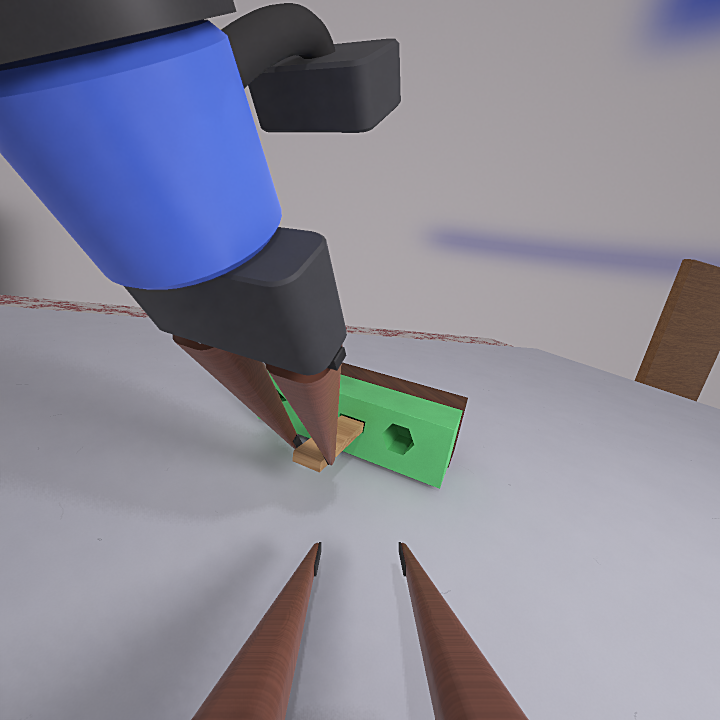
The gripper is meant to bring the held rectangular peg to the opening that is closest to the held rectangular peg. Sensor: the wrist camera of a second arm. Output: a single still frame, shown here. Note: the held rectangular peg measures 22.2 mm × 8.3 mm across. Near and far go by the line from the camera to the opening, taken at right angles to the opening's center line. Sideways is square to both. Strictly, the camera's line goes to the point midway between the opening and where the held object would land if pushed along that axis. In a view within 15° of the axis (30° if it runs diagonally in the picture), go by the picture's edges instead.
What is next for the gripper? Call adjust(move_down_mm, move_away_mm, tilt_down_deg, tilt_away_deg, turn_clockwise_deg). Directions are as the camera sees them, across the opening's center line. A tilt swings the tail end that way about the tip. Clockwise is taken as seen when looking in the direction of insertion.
adjust(-0.4, 1.5, 0, 0, 0)
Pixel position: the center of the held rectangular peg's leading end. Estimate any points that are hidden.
[351, 423]
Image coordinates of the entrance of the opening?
[351, 423]
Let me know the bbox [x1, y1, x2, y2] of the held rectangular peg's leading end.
[340, 415, 363, 431]
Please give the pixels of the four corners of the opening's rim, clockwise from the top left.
[339, 412], [365, 421], [363, 433], [338, 424]
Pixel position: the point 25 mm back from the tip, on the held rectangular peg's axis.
[338, 434]
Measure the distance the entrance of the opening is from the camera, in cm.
30.2 cm
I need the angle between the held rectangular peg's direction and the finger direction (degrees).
52°
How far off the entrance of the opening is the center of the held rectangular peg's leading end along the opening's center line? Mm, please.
2.3 mm
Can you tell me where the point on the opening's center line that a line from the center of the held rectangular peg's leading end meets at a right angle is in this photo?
[350, 424]
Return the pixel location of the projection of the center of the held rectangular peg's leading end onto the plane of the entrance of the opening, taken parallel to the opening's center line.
[352, 422]
